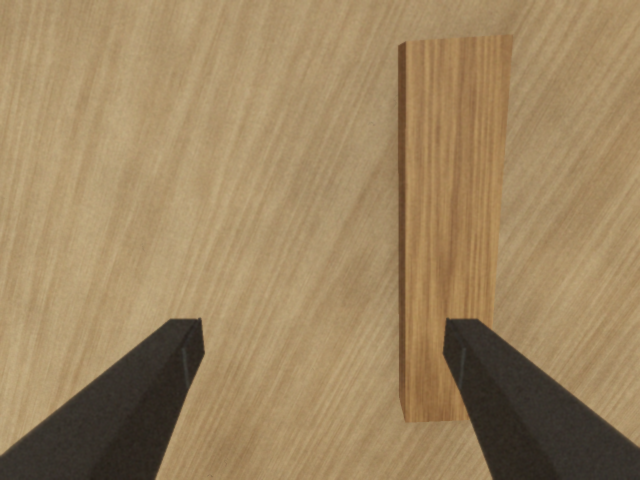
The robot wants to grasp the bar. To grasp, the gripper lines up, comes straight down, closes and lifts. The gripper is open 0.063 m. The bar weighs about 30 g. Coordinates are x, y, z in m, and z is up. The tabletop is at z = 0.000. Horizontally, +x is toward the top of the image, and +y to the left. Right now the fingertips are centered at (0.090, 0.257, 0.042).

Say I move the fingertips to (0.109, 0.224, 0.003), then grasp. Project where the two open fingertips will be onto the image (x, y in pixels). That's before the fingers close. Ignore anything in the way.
(328, 223) and (519, 223)

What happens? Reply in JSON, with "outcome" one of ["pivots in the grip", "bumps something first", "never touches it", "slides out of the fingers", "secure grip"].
{"outcome": "secure grip"}

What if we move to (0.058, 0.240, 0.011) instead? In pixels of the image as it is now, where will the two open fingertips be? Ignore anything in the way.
(279, 369) and (460, 369)

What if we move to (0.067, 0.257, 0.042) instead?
(210, 408) and (436, 408)

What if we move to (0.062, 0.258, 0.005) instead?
(231, 348) and (406, 349)

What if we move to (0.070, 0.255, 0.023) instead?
(227, 358) and (426, 358)

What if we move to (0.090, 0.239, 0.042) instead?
(271, 336) and (512, 336)
